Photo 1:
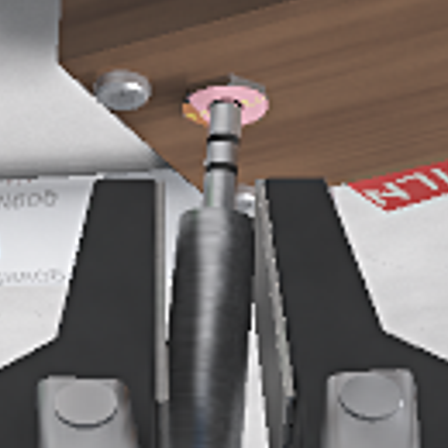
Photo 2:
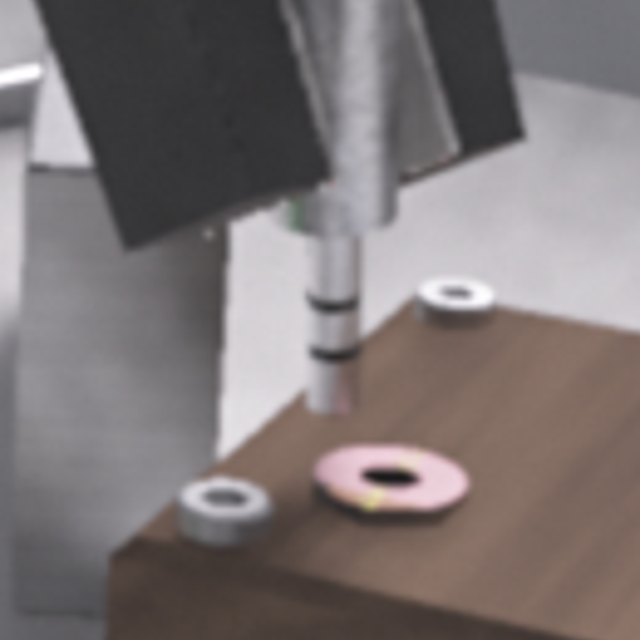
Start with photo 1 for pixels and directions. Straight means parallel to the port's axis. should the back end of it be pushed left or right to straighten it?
right

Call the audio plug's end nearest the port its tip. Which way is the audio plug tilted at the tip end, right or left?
Right

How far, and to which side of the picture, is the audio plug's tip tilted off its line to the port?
6° to the right

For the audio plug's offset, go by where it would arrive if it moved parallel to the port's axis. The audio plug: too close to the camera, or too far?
Too close

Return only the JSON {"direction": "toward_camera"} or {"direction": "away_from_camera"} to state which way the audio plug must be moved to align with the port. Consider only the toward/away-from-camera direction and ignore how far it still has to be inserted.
{"direction": "away_from_camera"}

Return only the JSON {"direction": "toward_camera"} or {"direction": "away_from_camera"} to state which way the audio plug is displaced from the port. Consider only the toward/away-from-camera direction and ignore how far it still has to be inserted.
{"direction": "toward_camera"}
